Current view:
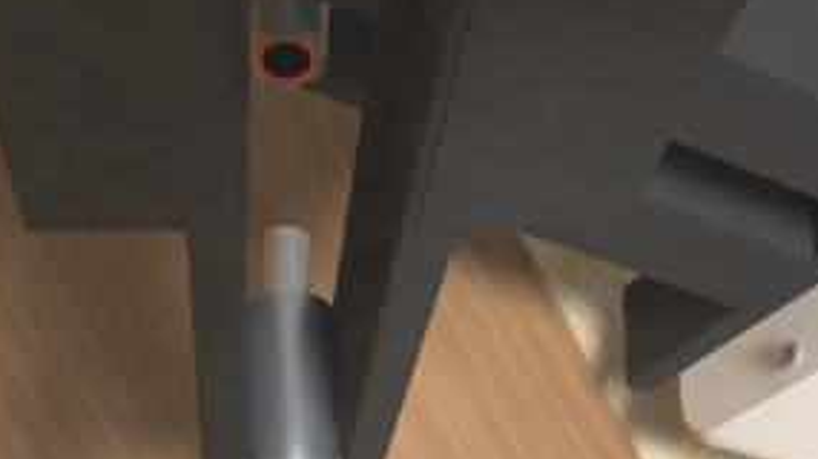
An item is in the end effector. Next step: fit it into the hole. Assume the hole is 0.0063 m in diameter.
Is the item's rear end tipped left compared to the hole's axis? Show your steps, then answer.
Tip at (284,233)
20 mm back along its center line: (289,386)
If it were straight, that would be at (278,384)
The difference has a component of 11.5 px right
At about 8.9 px/mm, that's 11.5 / 8.9 = 1.3 mm
Its rear end leans asin(1.3 / 20) = 4° that way, so its tip points left
Final answer: No
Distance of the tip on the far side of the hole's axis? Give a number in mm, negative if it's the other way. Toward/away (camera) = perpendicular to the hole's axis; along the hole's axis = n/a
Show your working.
Tip at (284,233), hole at (286,60)
Gap along the axis ≈ 24.1 mm
Pushed straight in, it lands at (291,72)
Its miss has a component of 12.1 px farther from the camera
Scale that way ≈ 5.97 px/mm
Offset = 12.1 / 5.97 = 2.0 mm
Final answer: +2.0
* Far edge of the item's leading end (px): (284,243)
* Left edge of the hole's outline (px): (261,59)
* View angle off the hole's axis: 47 deg
